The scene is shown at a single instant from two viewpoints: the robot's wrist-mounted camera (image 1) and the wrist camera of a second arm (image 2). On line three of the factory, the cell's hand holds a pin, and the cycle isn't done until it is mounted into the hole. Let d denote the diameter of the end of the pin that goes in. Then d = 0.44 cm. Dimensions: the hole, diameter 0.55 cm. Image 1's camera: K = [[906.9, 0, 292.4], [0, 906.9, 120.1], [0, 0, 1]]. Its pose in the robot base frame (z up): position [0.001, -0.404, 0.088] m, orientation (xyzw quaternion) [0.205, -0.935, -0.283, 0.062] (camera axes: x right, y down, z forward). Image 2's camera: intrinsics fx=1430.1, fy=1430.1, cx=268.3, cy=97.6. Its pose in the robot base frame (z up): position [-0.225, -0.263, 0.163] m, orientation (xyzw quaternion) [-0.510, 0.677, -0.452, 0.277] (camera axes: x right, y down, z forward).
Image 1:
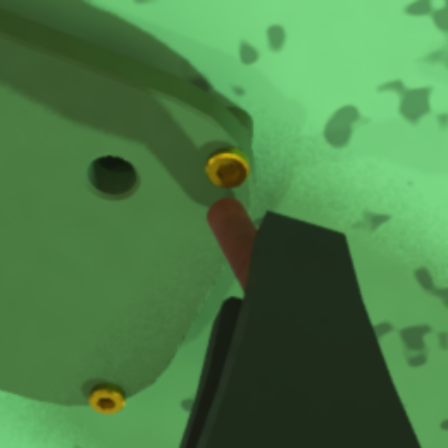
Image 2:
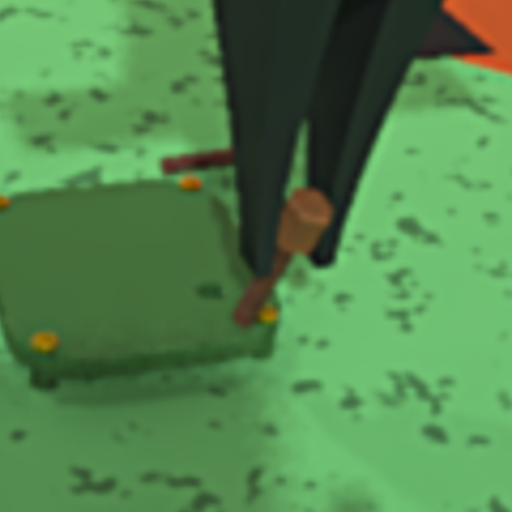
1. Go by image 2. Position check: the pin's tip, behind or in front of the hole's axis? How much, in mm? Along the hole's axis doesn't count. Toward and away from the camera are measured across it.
in front, 11.5 mm
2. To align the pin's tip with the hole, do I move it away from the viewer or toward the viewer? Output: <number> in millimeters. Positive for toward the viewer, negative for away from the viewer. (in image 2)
-11.5
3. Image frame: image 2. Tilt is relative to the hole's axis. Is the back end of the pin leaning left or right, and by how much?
Right, 19.0°
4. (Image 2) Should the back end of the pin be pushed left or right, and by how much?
Left, 19.0°
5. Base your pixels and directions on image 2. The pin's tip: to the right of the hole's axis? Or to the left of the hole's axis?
right
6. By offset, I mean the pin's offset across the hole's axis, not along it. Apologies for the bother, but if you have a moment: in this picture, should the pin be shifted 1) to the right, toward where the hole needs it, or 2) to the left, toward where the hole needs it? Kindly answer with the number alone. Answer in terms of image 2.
2
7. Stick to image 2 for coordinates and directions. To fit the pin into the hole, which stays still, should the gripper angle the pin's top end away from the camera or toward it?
Angle the top end 10.3 degrees away from the camera.
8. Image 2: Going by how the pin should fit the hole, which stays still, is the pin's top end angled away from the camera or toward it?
The top end is angled 10.3 degrees toward the camera.
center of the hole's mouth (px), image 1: (111, 177)
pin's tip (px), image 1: (225, 214)
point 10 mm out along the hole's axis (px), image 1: (94, 237)
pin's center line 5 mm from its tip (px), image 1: (239, 238)
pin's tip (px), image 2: (242, 318)
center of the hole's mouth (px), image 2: (211, 289)
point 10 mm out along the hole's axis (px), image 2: (215, 245)
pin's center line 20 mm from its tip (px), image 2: (286, 246)
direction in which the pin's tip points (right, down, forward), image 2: [-0.40, 0.73, 0.55]
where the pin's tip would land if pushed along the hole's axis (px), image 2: (241, 327)
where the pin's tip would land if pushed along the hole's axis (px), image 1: (226, 203)
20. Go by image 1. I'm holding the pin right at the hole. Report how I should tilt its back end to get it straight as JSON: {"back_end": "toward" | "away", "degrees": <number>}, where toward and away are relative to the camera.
{"back_end": "away", "degrees": 11.1}
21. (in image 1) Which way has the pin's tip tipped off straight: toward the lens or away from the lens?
Away from the lens, by 11.1°.
